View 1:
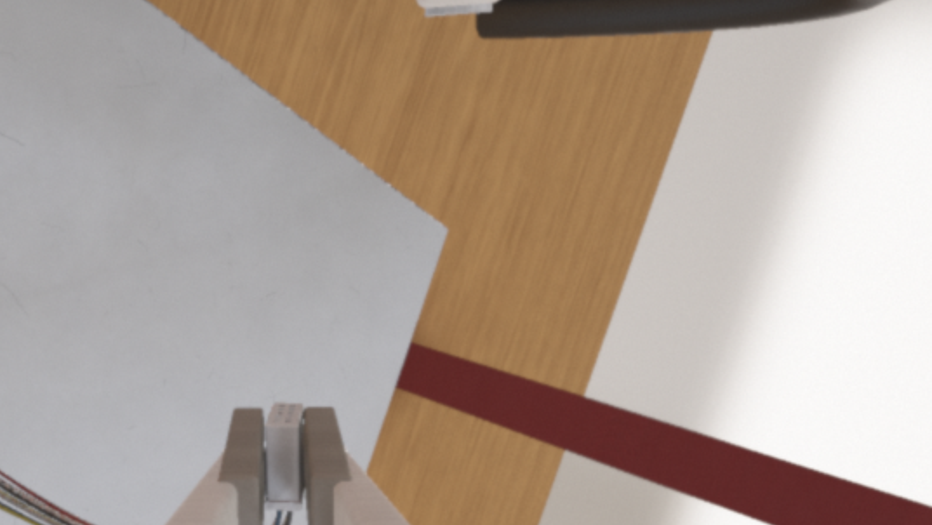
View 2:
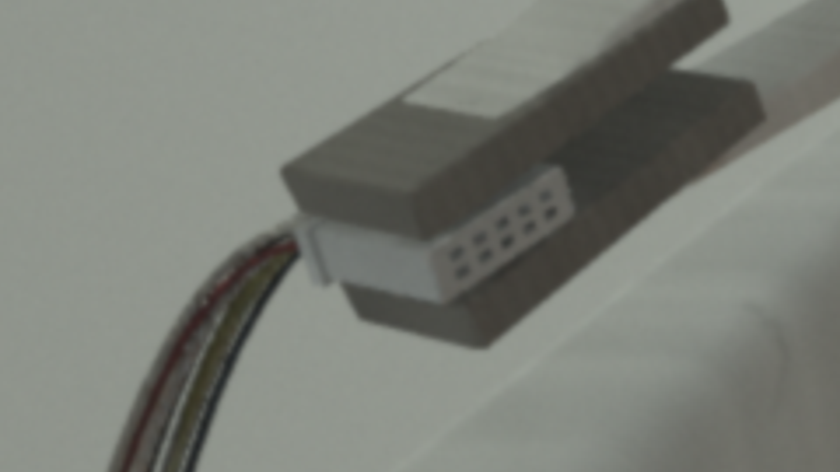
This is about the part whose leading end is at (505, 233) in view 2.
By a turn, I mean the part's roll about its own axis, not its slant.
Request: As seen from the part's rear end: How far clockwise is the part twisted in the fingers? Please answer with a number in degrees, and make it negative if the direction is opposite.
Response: -6.1
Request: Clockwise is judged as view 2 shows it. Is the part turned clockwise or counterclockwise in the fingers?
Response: Clockwise
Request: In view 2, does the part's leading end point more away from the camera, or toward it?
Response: Toward
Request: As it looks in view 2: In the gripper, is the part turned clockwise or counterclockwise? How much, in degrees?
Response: Clockwise, 6.1°
